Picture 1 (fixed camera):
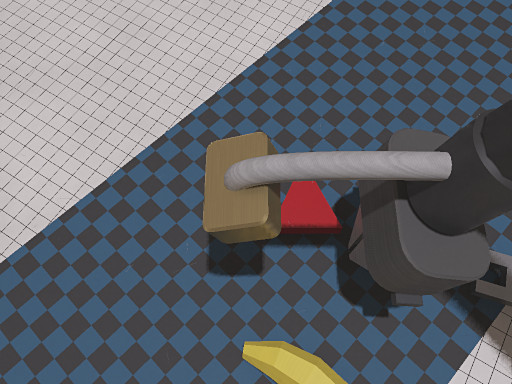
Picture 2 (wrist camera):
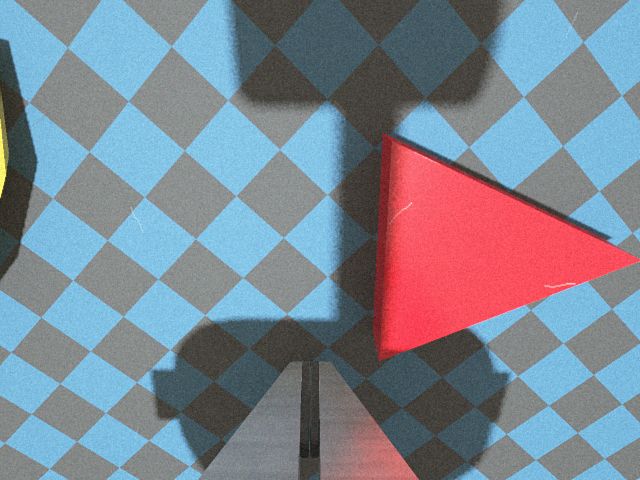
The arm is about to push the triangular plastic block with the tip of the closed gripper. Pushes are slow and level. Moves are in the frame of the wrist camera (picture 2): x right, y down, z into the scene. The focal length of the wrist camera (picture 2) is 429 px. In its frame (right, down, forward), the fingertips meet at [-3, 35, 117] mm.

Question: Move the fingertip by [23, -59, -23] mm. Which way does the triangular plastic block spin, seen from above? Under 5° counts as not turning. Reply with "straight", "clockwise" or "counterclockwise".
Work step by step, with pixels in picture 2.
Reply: The push goes from [310, 368] to [411, 129].
In picture 2, it goes mostly up.
The center of mass is at [461, 250].
The push's line passes left of the center of mass.
Pushing up, left of the center of mass, turns it clockwise.
Answer: clockwise
